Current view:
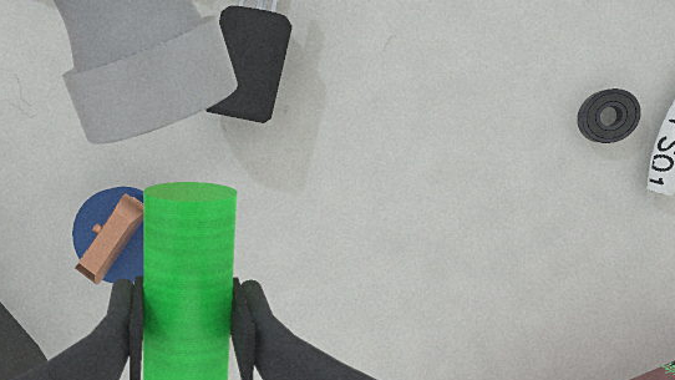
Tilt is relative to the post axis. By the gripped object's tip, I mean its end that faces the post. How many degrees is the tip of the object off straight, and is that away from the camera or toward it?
4°, away from the camera

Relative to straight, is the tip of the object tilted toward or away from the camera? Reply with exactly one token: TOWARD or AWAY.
AWAY

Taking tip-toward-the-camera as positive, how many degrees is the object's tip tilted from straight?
-4 degrees

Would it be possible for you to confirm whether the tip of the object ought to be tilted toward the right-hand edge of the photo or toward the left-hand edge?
It ought to be tilted toward the left-hand edge.

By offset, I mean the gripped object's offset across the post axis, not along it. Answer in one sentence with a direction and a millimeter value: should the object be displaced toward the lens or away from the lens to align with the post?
It should be displaced 3 mm away from the lens.

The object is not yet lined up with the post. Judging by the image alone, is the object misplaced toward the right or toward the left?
Toward the left

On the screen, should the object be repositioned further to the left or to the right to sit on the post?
It should be repositioned further to the right.
